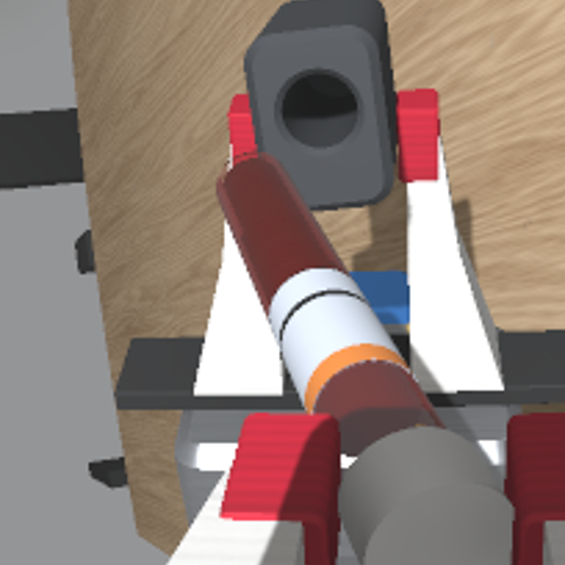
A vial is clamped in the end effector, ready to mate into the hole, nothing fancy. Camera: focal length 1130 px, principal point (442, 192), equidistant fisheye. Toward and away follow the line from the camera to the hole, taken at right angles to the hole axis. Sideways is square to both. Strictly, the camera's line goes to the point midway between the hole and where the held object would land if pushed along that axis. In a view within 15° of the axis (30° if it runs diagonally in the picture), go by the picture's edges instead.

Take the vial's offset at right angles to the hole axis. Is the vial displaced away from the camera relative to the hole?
Yes

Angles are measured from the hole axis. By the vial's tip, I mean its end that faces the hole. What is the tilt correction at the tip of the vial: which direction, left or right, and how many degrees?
Right, 17.0°

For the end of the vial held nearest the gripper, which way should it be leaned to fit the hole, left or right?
left

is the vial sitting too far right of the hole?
no
